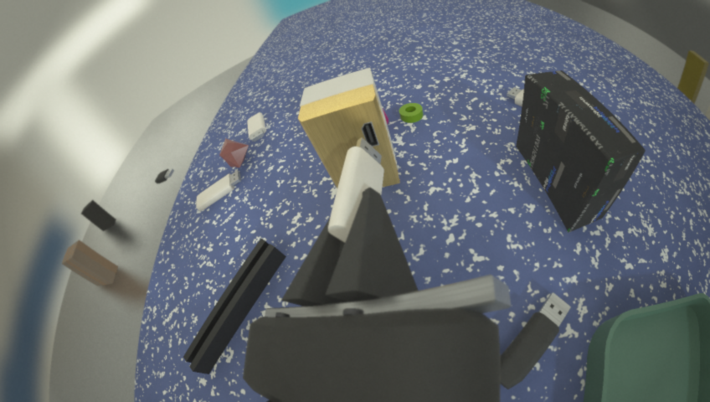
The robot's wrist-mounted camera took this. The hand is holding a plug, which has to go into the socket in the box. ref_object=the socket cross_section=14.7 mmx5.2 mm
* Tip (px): (368, 148)
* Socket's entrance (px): (369, 135)
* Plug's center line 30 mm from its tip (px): (359, 196)
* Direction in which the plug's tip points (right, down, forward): [0.15, -0.78, 0.61]
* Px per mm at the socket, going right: 2.0
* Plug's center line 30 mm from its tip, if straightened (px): (373, 197)
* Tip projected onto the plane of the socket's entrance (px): (367, 136)
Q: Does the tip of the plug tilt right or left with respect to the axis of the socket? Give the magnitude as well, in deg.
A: Right, 10.8 deg
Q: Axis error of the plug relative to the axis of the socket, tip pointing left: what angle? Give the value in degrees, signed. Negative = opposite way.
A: -10.8
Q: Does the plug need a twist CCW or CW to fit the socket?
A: It needs a 27.4° twist CW.
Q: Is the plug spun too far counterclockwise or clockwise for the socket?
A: Counterclockwise
